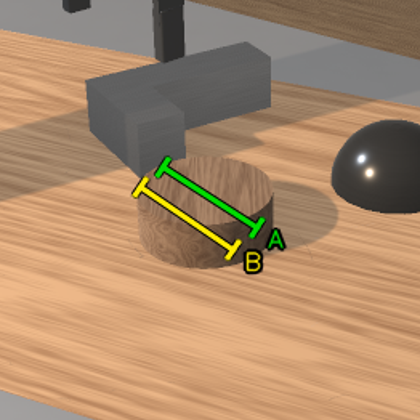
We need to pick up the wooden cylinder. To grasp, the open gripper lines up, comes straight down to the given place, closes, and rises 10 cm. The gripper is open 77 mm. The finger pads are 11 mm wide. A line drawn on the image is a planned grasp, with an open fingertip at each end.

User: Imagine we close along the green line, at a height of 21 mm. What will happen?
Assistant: It's held firmly, and lifts cleanly.
